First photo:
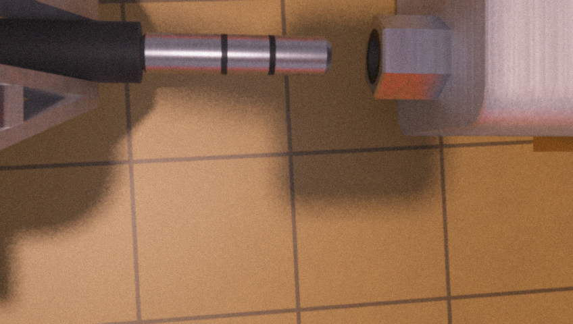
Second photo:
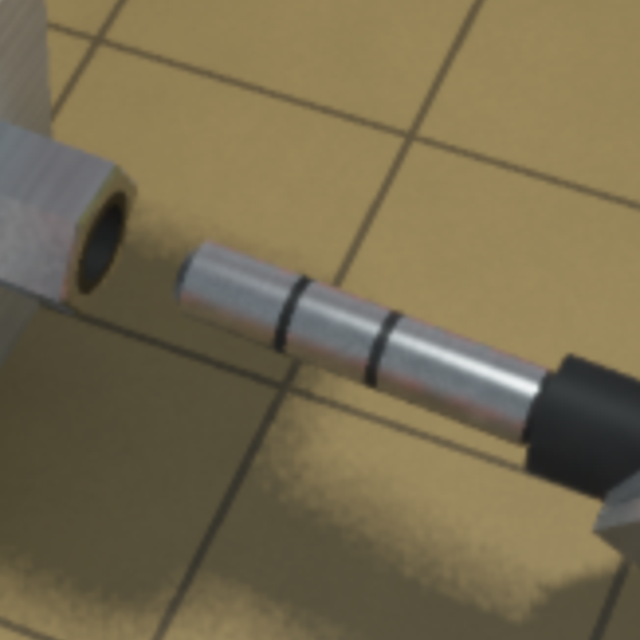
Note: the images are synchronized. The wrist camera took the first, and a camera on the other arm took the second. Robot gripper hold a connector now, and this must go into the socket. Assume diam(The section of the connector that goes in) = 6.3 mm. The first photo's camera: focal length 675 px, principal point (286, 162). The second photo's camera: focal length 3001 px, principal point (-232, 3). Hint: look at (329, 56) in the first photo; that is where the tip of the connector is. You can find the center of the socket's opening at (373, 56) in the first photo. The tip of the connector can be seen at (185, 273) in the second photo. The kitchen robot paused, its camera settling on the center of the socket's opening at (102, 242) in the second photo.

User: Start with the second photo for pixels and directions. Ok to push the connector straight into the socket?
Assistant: Yes. It's lined up and straight, so push it straight in.
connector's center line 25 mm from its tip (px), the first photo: (172, 53)
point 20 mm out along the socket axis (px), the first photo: (251, 54)
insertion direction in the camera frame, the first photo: [0.99, 0.00, 0.12]
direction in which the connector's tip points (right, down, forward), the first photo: [0.99, 0.00, 0.12]
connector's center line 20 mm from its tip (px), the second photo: (423, 364)
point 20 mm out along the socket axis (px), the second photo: (333, 331)
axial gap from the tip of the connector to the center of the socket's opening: 7 mm
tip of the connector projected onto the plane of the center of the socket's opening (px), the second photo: (103, 241)
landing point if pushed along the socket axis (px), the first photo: (373, 57)
